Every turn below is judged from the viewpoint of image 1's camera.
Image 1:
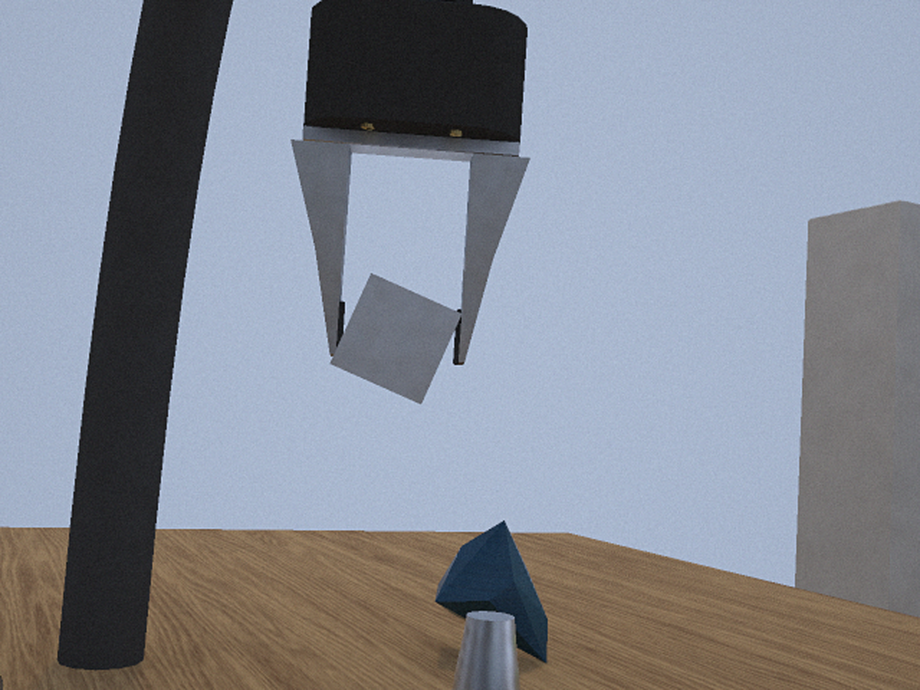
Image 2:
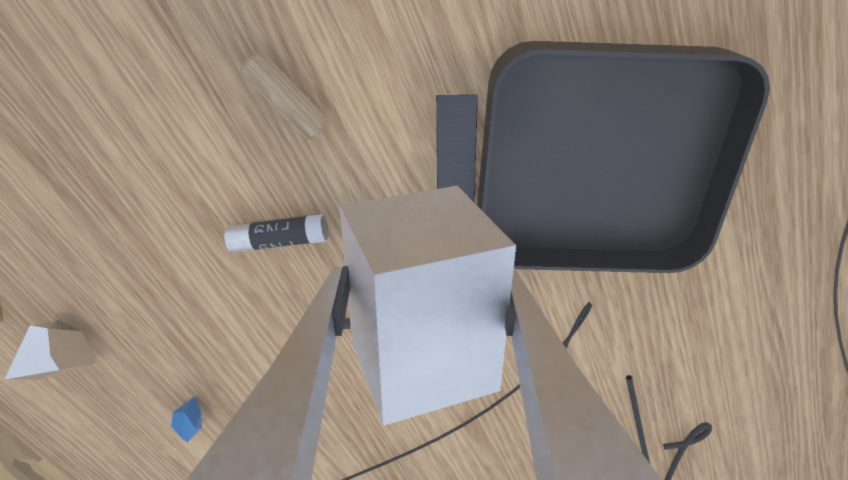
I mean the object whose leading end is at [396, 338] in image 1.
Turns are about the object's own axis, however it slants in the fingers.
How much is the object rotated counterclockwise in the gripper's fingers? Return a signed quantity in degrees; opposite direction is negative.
-20
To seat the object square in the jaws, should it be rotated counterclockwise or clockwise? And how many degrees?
Counterclockwise, 20°
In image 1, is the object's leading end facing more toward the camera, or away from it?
Toward
